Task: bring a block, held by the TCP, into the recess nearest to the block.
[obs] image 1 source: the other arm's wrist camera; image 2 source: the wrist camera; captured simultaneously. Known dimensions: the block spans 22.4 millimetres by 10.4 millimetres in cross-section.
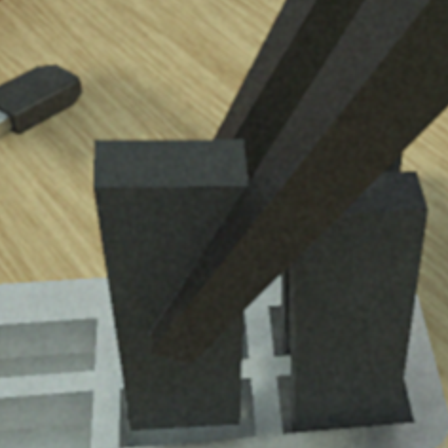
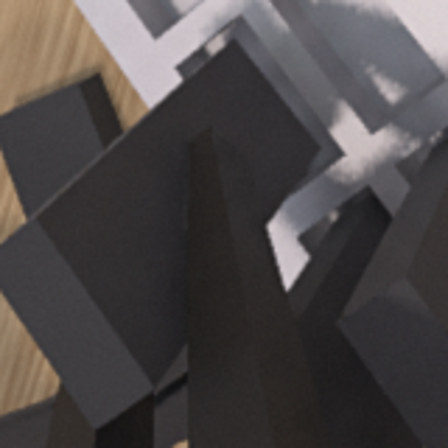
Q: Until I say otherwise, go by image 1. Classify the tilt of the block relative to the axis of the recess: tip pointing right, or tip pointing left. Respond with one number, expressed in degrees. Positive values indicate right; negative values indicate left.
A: -3
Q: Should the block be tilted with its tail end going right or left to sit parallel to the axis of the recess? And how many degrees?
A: Left, 3 deg
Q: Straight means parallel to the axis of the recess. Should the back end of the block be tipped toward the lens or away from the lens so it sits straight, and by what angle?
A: Away from the lens, 6°
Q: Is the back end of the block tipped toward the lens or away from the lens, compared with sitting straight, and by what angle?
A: Toward the lens, 6°
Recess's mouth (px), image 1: x=187, y=412
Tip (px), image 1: x=185, y=406
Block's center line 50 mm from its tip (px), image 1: x=175, y=242
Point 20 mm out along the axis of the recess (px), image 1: x=177, y=349
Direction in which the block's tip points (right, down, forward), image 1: [-0.12, 0.58, 0.81]
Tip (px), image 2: x=255, y=108
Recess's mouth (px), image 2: x=257, y=109
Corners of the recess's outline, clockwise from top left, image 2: x=173, y=67, x=240, y=12, x=346, y=155, x=274, y=208
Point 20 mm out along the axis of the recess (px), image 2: x=218, y=144
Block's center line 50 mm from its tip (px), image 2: x=128, y=251
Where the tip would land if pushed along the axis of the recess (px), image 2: x=258, y=106
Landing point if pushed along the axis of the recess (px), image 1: x=185, y=410
